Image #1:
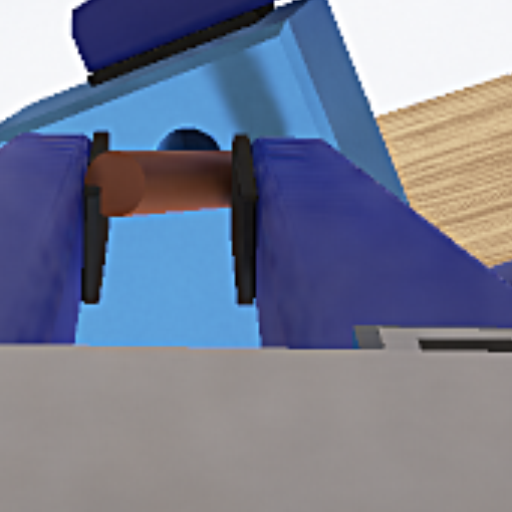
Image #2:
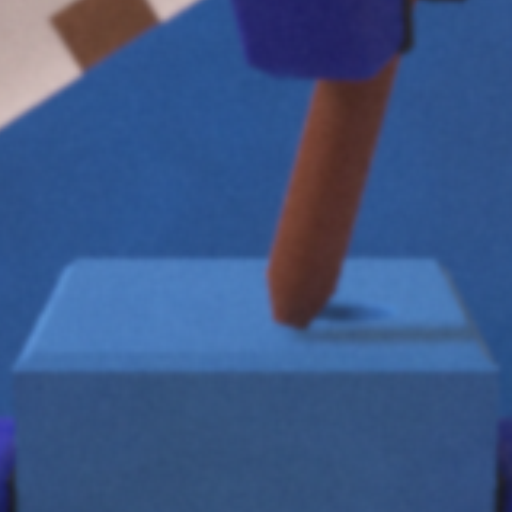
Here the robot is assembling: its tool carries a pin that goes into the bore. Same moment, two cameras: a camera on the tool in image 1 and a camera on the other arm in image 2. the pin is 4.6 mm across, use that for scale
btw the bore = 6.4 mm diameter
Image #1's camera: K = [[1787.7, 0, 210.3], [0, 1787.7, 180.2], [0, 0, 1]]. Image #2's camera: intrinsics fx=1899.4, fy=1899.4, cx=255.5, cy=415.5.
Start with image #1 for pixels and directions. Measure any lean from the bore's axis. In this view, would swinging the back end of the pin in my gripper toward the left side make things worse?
Yes
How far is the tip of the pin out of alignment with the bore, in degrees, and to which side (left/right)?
8 degrees, right
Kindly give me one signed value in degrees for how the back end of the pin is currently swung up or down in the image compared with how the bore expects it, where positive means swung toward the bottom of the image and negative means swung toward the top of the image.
-13°
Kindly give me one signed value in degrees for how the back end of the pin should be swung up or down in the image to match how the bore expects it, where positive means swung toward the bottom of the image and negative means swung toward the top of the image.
+13°
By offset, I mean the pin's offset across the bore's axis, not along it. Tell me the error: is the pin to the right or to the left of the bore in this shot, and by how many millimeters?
To the right, 8.7 millimeters
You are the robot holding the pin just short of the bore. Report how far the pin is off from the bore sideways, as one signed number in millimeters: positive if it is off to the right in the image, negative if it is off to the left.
+8.7 mm
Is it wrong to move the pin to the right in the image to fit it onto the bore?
Yes
